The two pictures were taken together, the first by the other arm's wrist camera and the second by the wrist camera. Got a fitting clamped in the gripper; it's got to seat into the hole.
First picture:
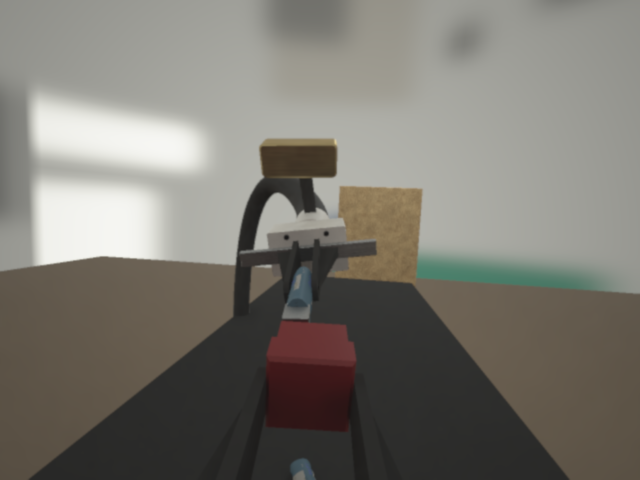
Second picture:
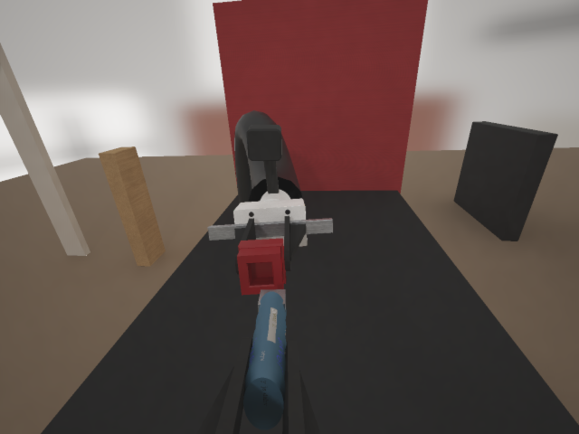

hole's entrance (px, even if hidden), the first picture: (311, 350)
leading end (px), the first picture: (295, 329)
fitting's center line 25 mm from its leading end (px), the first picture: (299, 304)
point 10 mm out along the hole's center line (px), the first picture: (312, 336)
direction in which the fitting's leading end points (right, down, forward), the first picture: [-0.01, 0.27, -0.96]
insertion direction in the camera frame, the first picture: [-0.01, 0.27, -0.96]
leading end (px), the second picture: (273, 299)
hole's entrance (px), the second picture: (260, 274)
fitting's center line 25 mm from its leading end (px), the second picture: (270, 332)
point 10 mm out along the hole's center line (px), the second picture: (258, 283)
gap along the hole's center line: 20.8 mm
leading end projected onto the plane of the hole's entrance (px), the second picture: (275, 280)
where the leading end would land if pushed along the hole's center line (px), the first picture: (290, 358)
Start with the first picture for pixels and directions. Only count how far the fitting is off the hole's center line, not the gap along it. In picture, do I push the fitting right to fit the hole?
Yes
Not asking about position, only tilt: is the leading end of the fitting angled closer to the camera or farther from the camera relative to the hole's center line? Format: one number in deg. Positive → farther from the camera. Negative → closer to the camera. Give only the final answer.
0.0
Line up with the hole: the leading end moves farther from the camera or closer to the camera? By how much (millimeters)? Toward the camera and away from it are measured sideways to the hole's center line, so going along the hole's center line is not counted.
4.8 mm closer
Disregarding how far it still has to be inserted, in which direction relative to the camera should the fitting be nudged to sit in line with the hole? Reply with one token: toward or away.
toward
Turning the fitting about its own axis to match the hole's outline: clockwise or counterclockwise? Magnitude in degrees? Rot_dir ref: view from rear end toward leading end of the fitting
2.5° counterclockwise
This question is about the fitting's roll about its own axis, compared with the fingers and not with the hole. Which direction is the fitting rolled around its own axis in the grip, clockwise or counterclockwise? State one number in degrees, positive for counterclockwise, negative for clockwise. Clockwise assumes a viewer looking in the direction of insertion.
6.9
